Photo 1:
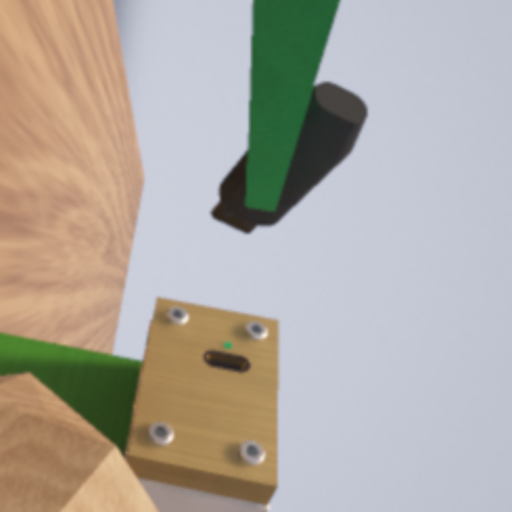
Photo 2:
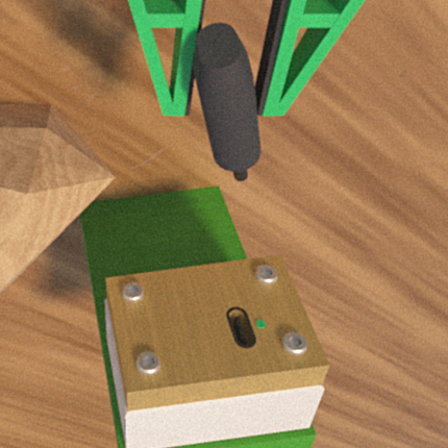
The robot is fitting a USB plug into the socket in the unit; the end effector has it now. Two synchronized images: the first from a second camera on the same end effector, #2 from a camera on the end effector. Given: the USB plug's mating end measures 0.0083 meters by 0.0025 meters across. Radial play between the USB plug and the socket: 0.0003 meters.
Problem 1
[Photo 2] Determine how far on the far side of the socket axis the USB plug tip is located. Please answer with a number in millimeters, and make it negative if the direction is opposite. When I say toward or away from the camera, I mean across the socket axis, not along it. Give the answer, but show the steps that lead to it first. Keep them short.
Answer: Photo 2: tip at (237, 162), socket at (241, 327)
Photo 1: tip at (231, 221), socket at (226, 361)
Let g be the gap along the axis, d the offset away from photo 2's camera, and s the offset to the right in photo 2
s ≈ -5.8 mm
In photo 2 it looks 28.6 mm out along the axis: 0.56 g + 0.83 d + 0.03 s = 28.6
In photo 1 it looks -6.8 mm across the axis (right is positive): -0.97 d + 0.22 s = -6.8
Solving: g = 42.9 mm, d = 5.7 mm
=> +5.7
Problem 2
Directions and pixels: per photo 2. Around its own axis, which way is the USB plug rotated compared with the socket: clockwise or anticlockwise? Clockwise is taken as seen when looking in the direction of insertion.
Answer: clockwise
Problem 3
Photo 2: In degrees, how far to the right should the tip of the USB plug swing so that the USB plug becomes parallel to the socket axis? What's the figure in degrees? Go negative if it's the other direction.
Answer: -7
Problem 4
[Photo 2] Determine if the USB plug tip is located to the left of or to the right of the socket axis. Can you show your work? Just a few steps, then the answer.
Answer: Tip at (237, 162), socket at (241, 327)
Gap along the axis ≈ 43.2 mm
Pushed straight in, it lands at (218, 300)
Its miss has a component of 26.9 px to the left
Scale that way ≈ 4.67 px/mm
Offset = 26.9 / 4.67 = 5.8 mm
=> left
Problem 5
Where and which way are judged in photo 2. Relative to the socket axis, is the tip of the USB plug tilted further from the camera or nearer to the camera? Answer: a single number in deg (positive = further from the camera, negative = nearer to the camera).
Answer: +20
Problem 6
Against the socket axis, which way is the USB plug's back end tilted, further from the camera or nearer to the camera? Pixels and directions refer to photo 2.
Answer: nearer
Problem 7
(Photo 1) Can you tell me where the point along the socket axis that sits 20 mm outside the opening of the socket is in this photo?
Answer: (245, 302)
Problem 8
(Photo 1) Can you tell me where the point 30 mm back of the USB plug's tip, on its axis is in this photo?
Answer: (323, 122)
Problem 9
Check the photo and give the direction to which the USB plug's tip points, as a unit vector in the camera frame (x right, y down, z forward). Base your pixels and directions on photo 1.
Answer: [-0.27, 0.45, 0.85]
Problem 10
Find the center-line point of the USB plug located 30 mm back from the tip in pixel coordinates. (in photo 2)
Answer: (221, 64)
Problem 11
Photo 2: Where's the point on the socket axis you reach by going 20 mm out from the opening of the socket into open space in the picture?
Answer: (251, 270)
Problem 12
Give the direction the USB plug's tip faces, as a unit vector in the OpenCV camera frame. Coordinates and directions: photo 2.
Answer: [0.30, 0.47, 0.83]
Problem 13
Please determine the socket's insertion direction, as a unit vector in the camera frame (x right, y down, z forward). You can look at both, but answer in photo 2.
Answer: [0.08, 0.73, 0.68]
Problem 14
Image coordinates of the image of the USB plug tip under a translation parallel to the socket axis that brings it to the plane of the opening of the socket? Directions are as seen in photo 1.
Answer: (192, 365)
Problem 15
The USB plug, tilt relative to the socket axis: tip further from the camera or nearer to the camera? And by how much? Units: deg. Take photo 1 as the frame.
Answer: further, 13°
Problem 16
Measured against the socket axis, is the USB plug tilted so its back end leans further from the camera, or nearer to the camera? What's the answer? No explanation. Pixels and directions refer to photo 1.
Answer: nearer
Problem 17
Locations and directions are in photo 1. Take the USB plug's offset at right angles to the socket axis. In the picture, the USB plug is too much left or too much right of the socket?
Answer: Too much left
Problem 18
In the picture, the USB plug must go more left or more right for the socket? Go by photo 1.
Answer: More right
